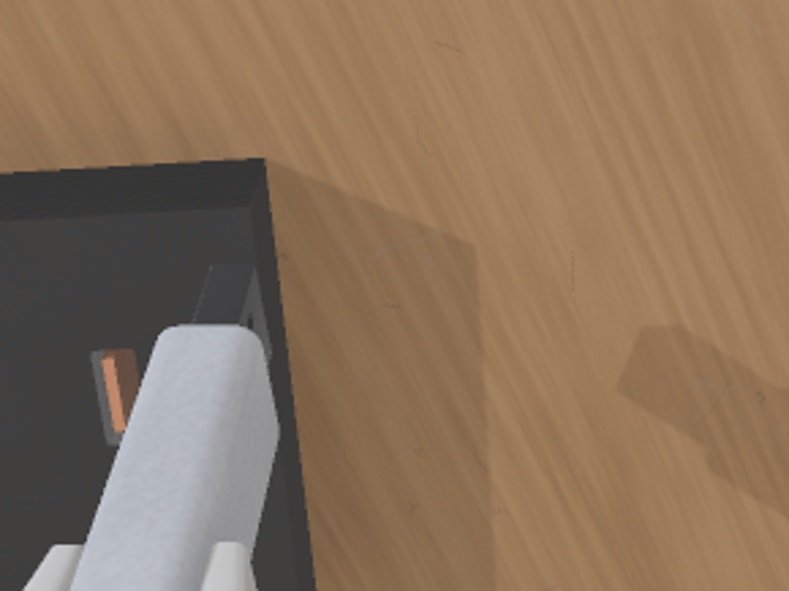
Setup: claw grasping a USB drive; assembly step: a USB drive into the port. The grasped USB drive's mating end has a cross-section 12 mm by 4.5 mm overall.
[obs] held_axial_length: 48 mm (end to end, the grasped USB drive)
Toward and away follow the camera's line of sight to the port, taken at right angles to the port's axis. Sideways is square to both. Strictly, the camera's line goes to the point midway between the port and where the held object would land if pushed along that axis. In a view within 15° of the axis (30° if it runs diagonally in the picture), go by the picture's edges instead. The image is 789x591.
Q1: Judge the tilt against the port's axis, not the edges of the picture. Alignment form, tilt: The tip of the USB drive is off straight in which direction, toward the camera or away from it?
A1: The tip is off straight by 16° toward the camera.
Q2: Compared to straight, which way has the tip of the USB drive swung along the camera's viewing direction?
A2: Toward the camera
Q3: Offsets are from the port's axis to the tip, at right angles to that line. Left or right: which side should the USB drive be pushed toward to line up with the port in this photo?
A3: left
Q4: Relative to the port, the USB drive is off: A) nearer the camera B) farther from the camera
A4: A
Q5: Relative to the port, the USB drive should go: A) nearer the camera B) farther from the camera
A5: B
